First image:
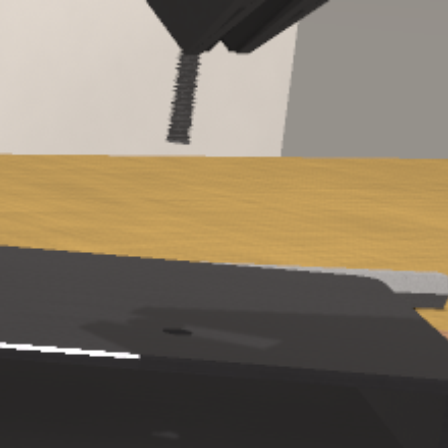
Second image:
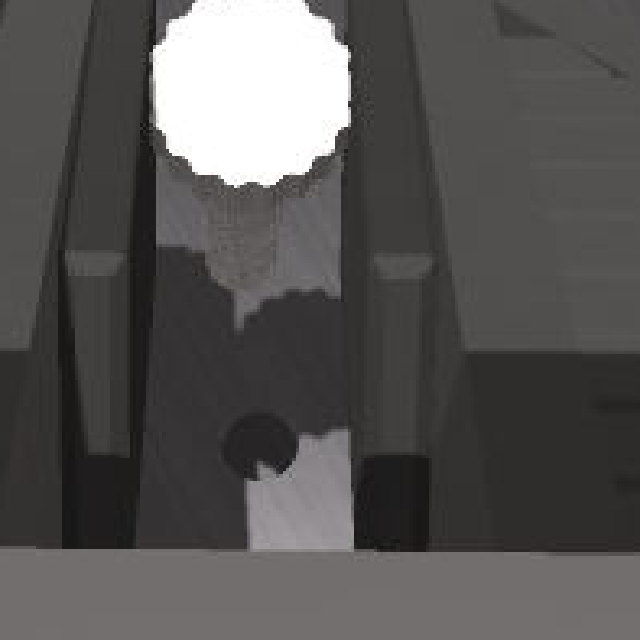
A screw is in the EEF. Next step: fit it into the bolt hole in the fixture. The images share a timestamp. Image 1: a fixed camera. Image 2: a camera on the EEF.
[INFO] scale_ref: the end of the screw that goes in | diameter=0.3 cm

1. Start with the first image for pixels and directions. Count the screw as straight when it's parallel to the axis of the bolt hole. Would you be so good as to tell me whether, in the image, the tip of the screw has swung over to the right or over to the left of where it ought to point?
It has swung 2° over to the left.

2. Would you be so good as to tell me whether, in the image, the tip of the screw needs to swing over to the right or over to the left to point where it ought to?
It needs to swing 2° over to the right.

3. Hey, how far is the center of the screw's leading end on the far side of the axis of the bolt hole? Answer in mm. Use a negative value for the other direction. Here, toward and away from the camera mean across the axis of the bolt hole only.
0.0

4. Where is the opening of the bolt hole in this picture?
(177, 331)

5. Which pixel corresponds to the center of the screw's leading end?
(177, 142)

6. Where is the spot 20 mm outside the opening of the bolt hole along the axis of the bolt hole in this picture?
(197, 161)

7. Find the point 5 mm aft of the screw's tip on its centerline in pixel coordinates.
(184, 97)

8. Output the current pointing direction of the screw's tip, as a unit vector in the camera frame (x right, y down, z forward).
[-0.11, 0.93, 0.35]

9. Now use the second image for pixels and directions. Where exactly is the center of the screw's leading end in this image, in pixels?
(241, 257)

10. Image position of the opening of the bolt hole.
(259, 442)

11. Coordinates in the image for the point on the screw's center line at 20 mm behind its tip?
(249, 99)

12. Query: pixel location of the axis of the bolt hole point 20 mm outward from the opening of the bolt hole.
(263, 324)

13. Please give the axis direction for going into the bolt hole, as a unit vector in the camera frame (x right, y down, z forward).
[-0.01, 0.39, 0.92]

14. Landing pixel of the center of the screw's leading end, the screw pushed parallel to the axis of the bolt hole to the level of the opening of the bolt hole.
(240, 394)

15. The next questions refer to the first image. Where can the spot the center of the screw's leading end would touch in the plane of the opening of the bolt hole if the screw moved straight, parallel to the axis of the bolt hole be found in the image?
(156, 329)
